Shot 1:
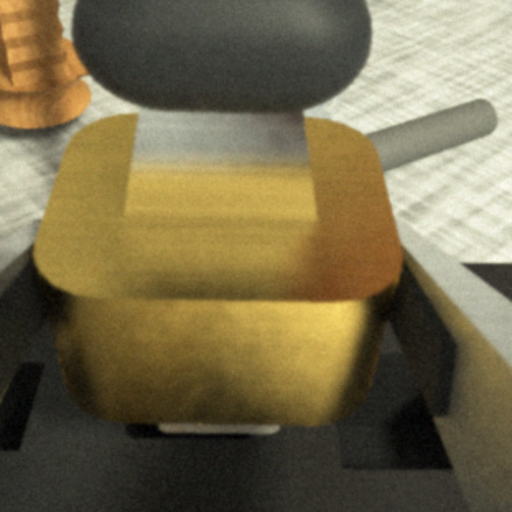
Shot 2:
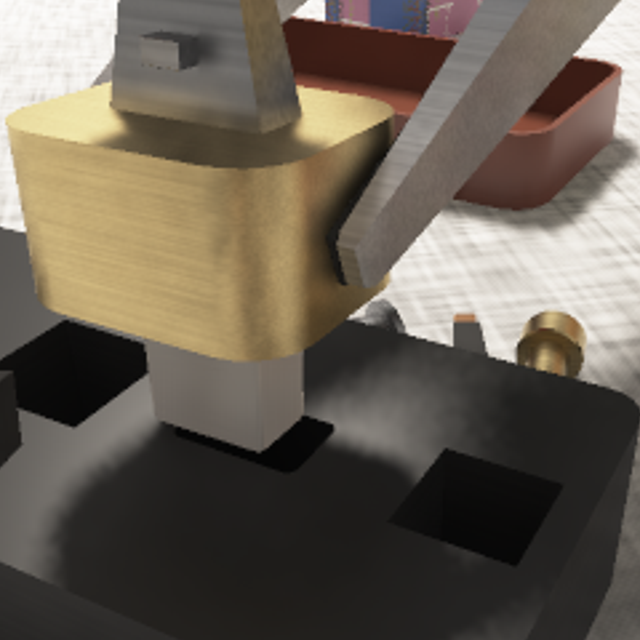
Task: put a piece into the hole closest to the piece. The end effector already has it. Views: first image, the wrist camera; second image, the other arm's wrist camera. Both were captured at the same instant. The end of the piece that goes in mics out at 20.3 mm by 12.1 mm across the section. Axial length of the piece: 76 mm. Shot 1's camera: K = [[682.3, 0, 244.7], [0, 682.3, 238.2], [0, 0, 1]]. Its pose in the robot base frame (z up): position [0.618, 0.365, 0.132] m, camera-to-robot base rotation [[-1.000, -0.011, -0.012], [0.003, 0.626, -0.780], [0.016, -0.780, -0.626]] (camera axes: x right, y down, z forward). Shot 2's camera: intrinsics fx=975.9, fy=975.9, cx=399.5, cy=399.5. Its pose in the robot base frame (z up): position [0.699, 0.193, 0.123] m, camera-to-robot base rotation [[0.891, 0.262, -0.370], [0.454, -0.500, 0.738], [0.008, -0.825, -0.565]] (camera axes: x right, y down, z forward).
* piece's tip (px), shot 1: (219, 403)
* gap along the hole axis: 1 mm
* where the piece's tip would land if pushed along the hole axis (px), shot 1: (219, 405)
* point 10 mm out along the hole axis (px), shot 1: (190, 367)
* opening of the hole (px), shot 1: (192, 405)
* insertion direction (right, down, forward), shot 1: [-0.02, 0.78, 0.63]
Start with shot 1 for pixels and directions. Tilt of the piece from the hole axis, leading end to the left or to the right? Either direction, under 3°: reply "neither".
neither
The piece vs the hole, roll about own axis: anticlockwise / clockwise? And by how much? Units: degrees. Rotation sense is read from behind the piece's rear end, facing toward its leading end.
0°
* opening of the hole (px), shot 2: (254, 429)
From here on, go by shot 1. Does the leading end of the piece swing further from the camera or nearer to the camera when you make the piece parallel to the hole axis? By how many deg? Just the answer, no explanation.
4° nearer
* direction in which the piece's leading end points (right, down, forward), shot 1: [-0.03, 0.74, 0.67]
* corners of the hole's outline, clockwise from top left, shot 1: (134, 374), (254, 375), (255, 439), (124, 438)
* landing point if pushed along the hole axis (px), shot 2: (229, 421)
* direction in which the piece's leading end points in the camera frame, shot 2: [-0.02, 0.86, 0.51]
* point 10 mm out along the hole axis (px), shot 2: (249, 375)
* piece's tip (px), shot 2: (229, 417)
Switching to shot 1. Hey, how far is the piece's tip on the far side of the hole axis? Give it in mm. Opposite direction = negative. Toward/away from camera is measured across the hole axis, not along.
0
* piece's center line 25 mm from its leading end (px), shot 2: (217, 267)
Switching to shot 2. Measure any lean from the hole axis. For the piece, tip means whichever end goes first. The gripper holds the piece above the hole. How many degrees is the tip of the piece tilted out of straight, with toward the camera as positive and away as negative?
+3°
